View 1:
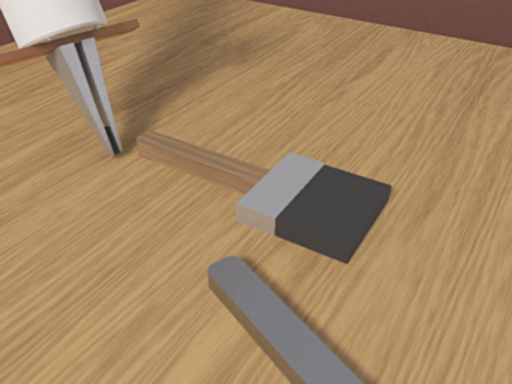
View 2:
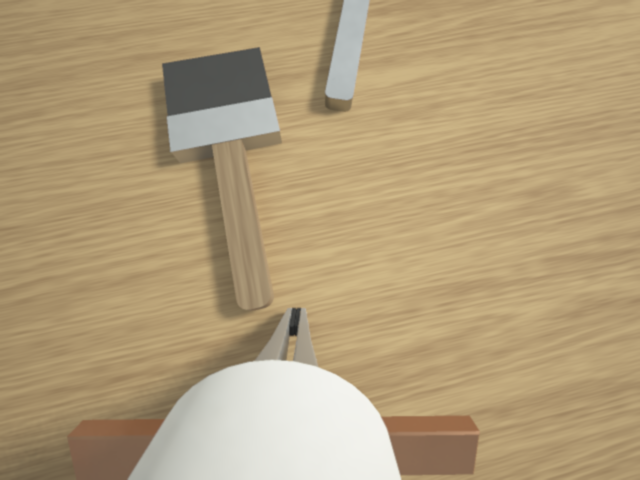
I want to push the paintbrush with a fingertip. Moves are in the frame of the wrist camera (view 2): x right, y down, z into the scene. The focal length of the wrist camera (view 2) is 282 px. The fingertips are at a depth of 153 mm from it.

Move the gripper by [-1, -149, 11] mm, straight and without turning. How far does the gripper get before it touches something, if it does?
All the way

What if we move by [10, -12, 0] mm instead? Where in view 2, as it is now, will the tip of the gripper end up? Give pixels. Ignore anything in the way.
[315, 290]
